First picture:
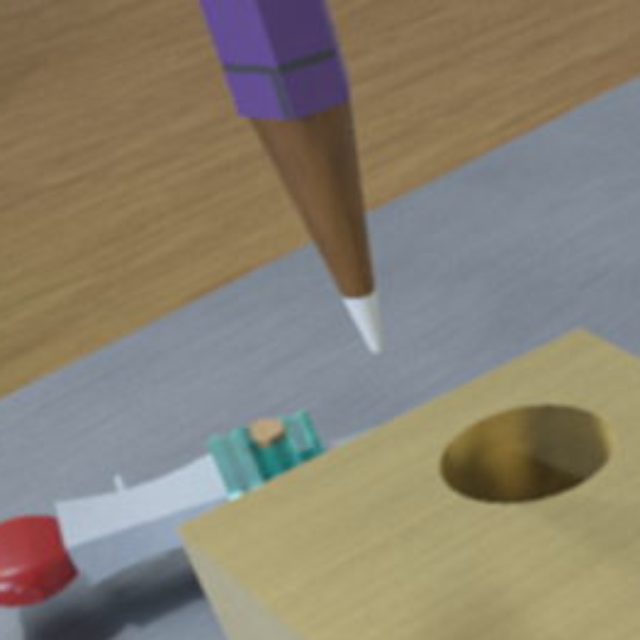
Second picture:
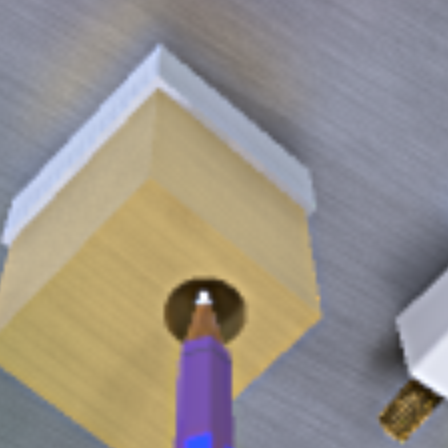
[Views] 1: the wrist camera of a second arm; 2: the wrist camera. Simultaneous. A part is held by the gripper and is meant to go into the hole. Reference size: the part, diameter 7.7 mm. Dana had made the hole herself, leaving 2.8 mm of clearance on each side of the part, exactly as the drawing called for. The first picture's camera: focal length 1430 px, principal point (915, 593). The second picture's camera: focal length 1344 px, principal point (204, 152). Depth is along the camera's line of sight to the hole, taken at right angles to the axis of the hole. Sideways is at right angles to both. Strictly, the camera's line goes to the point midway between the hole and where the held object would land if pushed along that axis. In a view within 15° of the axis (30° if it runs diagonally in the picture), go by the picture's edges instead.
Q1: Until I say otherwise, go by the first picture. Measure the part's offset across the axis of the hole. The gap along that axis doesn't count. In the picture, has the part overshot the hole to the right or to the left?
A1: It has overshot to the left.

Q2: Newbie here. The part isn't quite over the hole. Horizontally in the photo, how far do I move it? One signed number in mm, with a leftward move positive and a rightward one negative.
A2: -8 mm

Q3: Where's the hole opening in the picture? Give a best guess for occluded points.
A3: (527, 452)

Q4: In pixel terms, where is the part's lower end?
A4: (377, 348)

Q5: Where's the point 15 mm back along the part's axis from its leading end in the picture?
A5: (312, 149)

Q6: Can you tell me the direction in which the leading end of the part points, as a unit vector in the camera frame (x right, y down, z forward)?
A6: [0.04, 0.76, 0.65]

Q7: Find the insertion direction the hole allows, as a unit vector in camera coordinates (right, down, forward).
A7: [0.04, 0.76, 0.65]

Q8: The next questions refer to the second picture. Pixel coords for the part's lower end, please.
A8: (204, 293)

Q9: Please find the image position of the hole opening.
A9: (205, 313)

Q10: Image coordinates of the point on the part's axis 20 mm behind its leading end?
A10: (204, 365)

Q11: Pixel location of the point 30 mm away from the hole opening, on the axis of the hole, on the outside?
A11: (205, 422)

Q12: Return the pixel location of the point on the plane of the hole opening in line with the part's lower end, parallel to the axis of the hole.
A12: (204, 264)

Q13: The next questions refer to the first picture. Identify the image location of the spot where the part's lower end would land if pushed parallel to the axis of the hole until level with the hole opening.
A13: (411, 456)
